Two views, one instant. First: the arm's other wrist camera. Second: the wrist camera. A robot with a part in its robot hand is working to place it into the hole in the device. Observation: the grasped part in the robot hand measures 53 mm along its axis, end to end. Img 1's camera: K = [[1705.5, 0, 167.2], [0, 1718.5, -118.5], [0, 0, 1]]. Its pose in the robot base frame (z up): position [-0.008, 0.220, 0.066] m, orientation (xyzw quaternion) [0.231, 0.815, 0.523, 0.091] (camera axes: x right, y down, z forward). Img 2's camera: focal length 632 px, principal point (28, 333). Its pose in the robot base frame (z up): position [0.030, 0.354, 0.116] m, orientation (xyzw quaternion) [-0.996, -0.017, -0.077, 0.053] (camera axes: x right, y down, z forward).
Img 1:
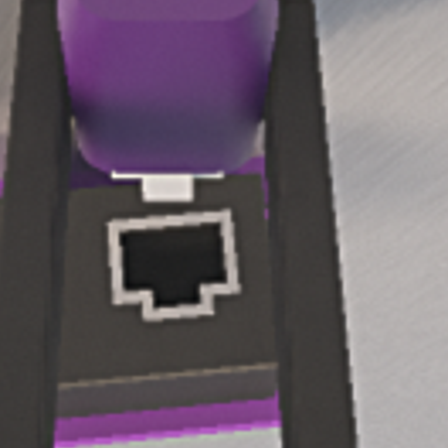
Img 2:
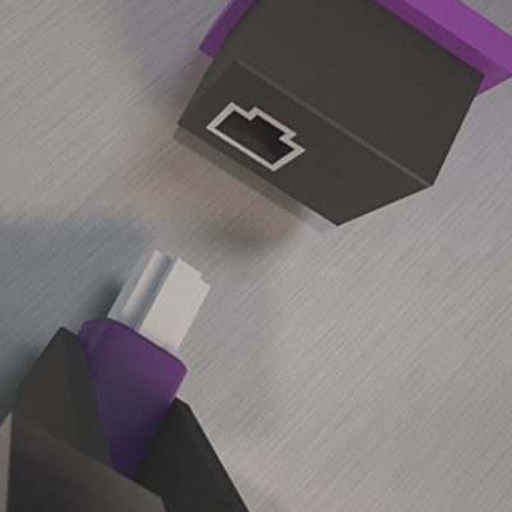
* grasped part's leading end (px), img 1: (167, 148)
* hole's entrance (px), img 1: (172, 256)
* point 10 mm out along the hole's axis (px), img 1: (173, 235)
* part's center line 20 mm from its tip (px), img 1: (167, 86)
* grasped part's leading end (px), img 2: (175, 269)
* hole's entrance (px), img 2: (253, 138)
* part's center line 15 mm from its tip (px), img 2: (135, 343)
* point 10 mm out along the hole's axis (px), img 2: (228, 185)
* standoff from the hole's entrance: 25.7 mm
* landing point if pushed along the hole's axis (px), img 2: (239, 150)
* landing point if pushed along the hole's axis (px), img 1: (167, 213)
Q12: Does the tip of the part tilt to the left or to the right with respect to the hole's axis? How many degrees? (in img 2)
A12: 0.0°
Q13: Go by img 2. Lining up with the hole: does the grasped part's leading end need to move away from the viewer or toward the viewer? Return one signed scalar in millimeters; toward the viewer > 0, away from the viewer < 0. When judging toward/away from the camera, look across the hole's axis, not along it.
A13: 5.1
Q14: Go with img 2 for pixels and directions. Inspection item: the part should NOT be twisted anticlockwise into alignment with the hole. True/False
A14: False
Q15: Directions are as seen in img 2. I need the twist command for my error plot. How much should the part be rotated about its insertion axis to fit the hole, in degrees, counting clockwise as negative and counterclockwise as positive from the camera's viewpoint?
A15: 5.3°
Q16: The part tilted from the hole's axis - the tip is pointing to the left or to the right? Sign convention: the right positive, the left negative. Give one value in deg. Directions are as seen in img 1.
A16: 0.0
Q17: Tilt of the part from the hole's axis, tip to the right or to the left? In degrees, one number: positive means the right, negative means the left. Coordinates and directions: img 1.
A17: 0.0
